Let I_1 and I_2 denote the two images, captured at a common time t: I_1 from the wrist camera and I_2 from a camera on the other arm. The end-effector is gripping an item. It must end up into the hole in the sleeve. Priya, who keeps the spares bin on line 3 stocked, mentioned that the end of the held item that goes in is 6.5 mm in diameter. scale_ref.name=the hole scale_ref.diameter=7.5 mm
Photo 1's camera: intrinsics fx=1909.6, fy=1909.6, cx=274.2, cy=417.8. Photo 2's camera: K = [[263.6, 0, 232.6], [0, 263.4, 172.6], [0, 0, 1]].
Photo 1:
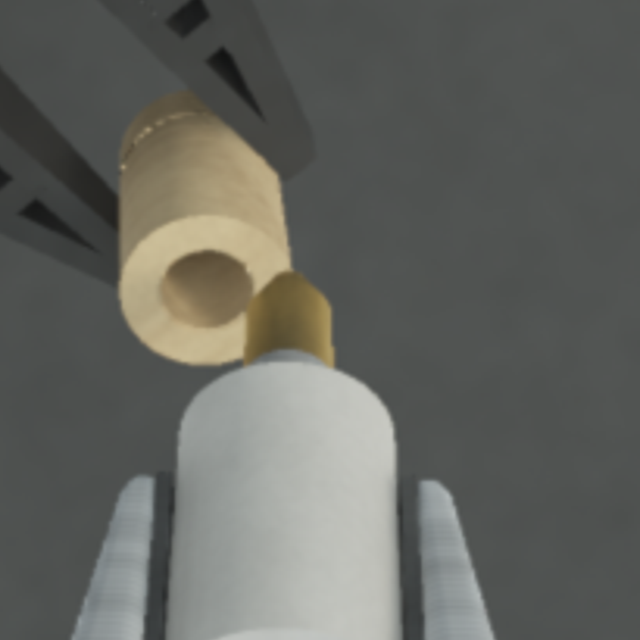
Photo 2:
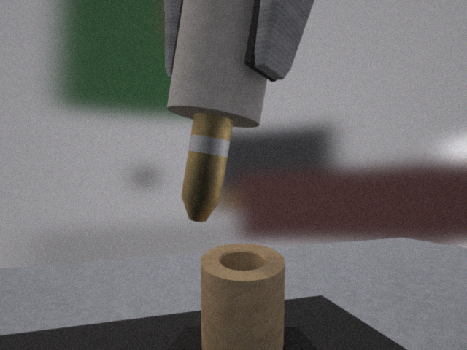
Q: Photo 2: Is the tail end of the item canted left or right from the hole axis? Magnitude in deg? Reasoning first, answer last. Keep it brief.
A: Leading end at (197, 219)
30 mm back along its center line: (226, 39)
If it were straight, that would be at (194, 31)
The difference has a component of 31.8 px right
At about 6.32 px/mm, that's 31.8 / 6.32 = 5.0 mm
Its tail end leans asin(5.0 / 30) = 10° that way, so its leading end points left
Answer: right, 10 degrees
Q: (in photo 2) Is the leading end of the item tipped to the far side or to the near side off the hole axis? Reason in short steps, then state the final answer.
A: If it were straight, the item would be seen about 74° from end-on
It's seen about 77° from end-on
Its tail end leans 77 - 74 = 3° to the far side, so its leading end points to the near side
Answer: near side
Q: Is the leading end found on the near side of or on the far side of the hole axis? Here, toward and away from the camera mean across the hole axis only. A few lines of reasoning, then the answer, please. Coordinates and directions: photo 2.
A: Photo 2: leading end at (197, 219), hole at (242, 259)
Photo 1: leading end at (288, 284), hole at (206, 291)
Let g be the gap along the axis, d the offset away from photo 2's camera, and s the offset to the right in photo 2
s ≈ -7.6 mm
In photo 2 it looks 6.2 mm out along the axis: 0.91 g + 0.42 d + 0.04 s = 6.2
In photo 1 it looks 6.4 mm across the axis (right is positive): 0.65 d - 0.76 s = 6.4
Solving: g = 6.7 mm, d = 1.0 mm
Answer: far side
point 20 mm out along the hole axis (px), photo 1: (217, 433)
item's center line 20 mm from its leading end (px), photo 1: (286, 469)
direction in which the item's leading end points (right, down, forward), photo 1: [0.01, -0.70, 0.72]
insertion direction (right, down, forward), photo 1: [-0.07, -0.57, 0.82]
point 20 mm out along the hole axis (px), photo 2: (243, 139)
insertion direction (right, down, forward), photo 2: [0.00, 0.99, 0.12]
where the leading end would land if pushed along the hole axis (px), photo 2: (198, 257)
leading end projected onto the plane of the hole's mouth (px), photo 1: (282, 241)
